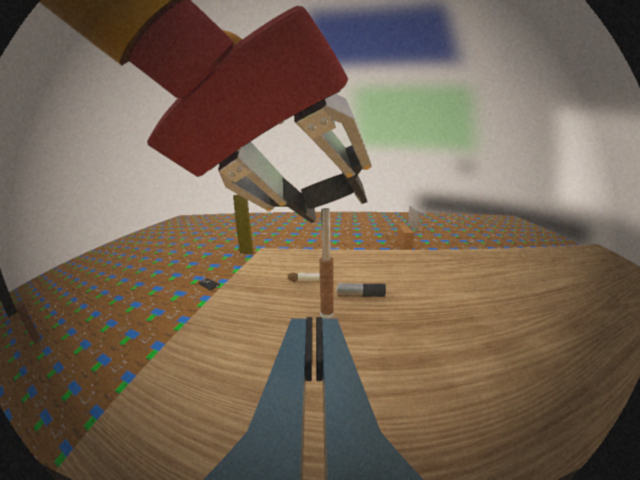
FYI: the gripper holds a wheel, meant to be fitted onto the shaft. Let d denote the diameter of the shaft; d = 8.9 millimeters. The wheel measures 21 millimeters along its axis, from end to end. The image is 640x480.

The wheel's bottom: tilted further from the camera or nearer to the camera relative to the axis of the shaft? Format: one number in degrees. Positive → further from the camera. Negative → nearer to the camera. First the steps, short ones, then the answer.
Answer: If it were straight, the wheel would be seen about 82° from end-on
It's seen about 86° from end-on
Its top leans 86 - 82 = 4° further from the camera, so its bottom points nearer to the camera
Answer: -4
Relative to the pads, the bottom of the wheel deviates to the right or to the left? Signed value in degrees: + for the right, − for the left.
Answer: -2
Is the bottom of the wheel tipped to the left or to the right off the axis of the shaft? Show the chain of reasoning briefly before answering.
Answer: Bottom at [331, 200]
20 mm back along its center line: [324, 181]
If it were straight, that would be at [331, 179]
The difference has a component of 6.8 px to the left
At about 1.03 px/mm, that's 6.8 / 1.03 = 6.6 mm
Its top leans asin(6.6 / 20) = 19° that way, so its bottom points to the right
Answer: right
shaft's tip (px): [325, 208]
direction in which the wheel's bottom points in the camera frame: [0.36, 0.92, 0.17]
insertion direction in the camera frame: [0.04, 0.96, 0.28]
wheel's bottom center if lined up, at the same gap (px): [325, 200]
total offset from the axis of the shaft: 6.7 mm
